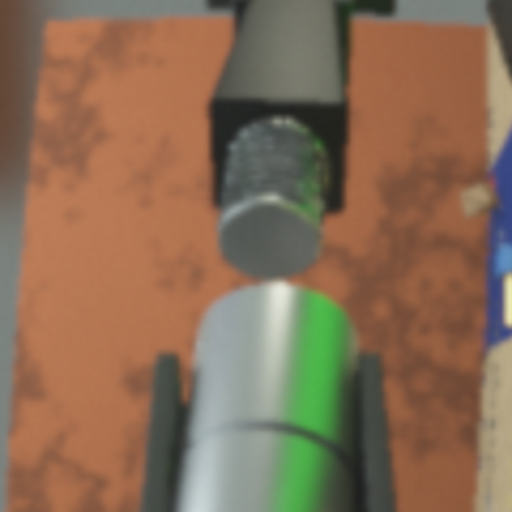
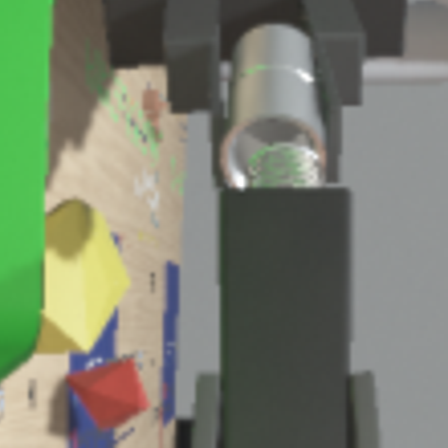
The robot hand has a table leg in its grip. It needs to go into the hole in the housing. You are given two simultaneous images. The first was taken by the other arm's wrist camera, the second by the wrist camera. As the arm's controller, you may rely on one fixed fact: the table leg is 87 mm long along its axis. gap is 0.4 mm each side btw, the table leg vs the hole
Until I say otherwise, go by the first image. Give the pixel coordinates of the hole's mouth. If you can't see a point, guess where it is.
(277, 342)
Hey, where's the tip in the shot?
(268, 243)
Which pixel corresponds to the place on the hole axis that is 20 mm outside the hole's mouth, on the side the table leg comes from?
(286, 249)
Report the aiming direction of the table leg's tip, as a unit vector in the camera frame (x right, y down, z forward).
[-0.09, 0.71, -0.69]
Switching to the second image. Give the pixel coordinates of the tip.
(284, 176)
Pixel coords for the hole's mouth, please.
(273, 159)
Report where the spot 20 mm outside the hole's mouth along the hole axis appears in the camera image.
(272, 211)
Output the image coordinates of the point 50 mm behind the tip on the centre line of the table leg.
(285, 350)
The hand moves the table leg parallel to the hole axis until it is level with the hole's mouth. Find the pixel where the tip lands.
(284, 138)
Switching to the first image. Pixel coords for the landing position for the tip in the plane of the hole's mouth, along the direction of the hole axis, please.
(260, 316)
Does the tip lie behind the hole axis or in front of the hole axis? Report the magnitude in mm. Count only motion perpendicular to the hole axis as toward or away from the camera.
In front, 4.7 mm
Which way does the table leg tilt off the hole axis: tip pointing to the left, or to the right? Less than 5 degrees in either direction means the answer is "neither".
neither
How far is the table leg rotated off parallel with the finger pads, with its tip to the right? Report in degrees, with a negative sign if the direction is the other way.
0
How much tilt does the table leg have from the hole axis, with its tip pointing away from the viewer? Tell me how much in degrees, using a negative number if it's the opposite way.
0
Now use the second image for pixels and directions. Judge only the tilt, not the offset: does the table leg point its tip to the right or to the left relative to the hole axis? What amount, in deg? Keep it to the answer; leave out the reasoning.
0 degrees
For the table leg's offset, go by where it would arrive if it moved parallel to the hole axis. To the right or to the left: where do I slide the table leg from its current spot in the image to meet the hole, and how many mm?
To the left, 2.4 mm
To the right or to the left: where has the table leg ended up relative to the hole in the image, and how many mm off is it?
To the right, 2.4 mm
